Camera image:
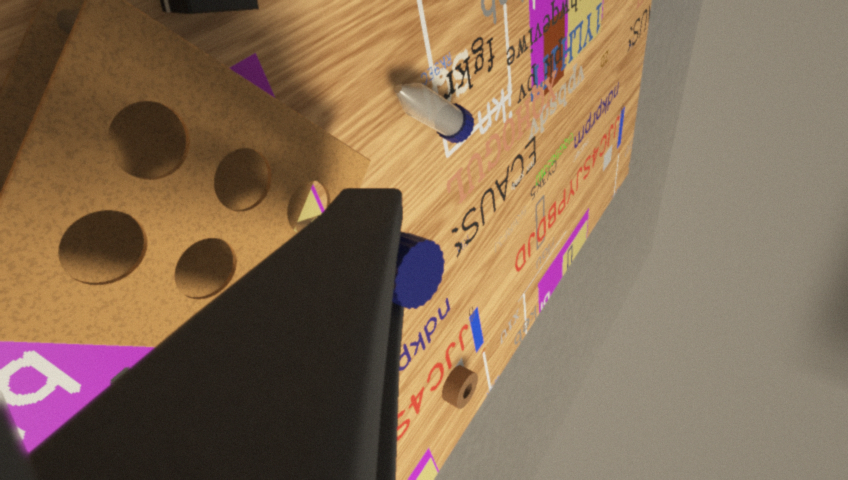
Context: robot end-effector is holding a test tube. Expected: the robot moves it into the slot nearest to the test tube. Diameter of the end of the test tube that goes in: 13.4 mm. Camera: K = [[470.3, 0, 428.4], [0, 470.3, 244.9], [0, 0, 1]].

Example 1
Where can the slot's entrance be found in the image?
(309, 207)
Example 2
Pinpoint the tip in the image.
(300, 226)
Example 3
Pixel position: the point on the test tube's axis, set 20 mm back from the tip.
(342, 243)
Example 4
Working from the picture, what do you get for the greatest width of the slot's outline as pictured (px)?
55
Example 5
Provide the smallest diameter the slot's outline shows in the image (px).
41
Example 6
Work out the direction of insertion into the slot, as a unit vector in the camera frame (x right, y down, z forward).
[-0.80, -0.30, 0.52]
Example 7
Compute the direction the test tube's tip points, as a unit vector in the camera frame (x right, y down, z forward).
[-0.74, -0.25, 0.62]
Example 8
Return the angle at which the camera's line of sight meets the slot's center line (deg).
44
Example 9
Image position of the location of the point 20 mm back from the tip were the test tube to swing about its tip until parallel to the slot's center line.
(348, 247)
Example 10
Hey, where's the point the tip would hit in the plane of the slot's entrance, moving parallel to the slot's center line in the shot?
(296, 224)
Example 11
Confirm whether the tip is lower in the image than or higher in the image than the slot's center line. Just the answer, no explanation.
Lower
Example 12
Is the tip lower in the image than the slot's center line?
Yes
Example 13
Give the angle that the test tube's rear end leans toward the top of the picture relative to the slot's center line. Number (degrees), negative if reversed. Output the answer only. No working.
1
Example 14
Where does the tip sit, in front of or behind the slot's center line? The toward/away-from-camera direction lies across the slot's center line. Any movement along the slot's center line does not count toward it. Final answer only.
In front
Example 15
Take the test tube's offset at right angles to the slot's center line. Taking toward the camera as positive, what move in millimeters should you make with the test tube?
-2 mm
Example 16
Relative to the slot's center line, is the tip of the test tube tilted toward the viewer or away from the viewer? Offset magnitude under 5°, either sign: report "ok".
Away
